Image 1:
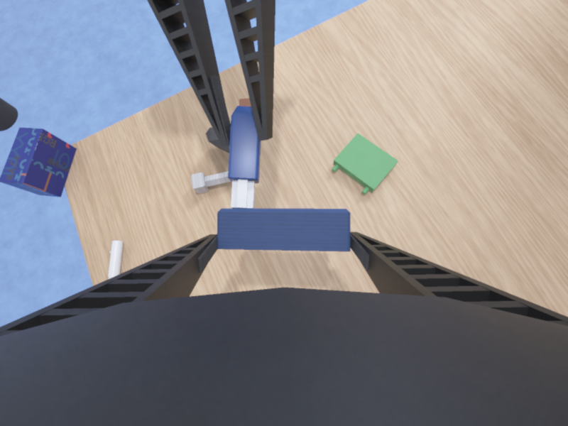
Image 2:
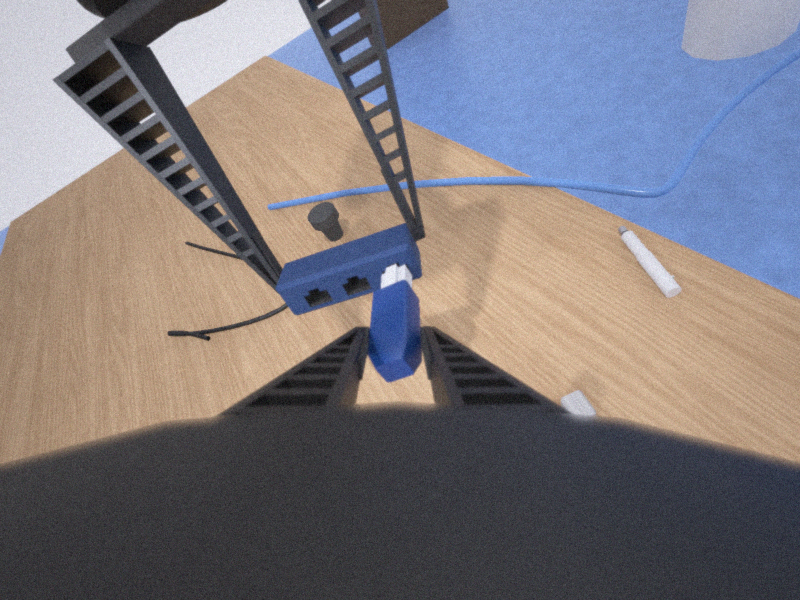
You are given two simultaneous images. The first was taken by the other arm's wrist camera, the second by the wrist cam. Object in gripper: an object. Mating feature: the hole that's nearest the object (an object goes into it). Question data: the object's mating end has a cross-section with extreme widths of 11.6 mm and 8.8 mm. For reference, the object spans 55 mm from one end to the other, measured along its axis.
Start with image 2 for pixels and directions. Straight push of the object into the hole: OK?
No. Turn the object 8 degrees clockwise, as seen from its tail end. Then slide it straight in.
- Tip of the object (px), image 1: (242, 208)
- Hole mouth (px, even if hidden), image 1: (242, 209)
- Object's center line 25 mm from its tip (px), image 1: (244, 163)
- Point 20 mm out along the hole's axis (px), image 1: (242, 172)
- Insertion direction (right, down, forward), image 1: [-0.01, 1.00, -0.04]
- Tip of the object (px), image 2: (396, 274)
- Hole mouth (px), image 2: (396, 274)
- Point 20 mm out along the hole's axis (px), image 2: (397, 302)
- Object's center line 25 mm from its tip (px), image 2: (396, 312)
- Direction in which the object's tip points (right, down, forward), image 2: [0.01, -0.65, 0.76]
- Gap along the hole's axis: 0 mm
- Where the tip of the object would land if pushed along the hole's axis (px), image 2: (396, 274)
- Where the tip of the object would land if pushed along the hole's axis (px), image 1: (242, 209)
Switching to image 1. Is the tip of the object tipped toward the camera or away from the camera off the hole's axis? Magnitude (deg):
1 degree toward
